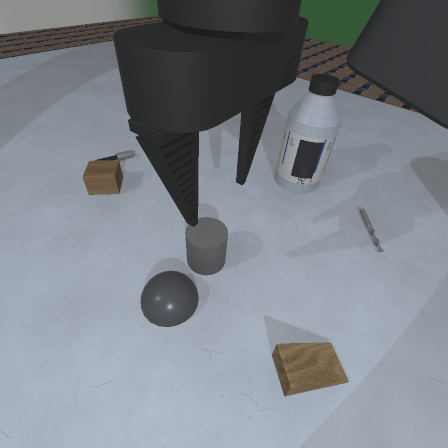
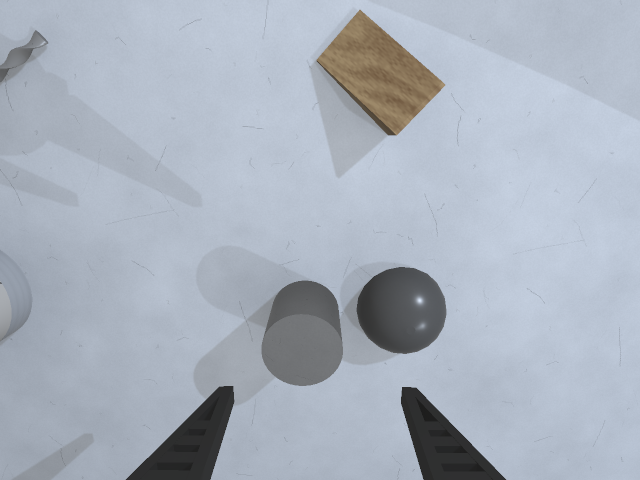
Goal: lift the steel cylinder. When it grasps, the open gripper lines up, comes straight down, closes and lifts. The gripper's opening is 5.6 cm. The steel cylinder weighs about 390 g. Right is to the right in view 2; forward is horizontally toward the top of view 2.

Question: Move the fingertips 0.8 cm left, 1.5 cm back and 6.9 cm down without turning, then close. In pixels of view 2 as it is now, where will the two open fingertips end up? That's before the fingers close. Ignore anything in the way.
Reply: (249, 328) and (355, 328)

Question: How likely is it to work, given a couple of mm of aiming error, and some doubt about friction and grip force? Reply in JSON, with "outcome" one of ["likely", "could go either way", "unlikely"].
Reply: {"outcome": "likely"}

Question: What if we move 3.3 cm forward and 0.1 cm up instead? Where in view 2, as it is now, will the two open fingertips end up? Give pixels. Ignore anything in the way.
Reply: (225, 305) and (408, 306)

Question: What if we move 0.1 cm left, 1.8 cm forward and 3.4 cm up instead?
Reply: (191, 430) and (434, 431)

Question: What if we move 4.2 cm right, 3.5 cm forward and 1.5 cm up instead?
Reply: (368, 323) and (577, 324)

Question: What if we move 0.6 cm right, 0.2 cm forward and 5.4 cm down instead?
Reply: (272, 312) and (390, 313)
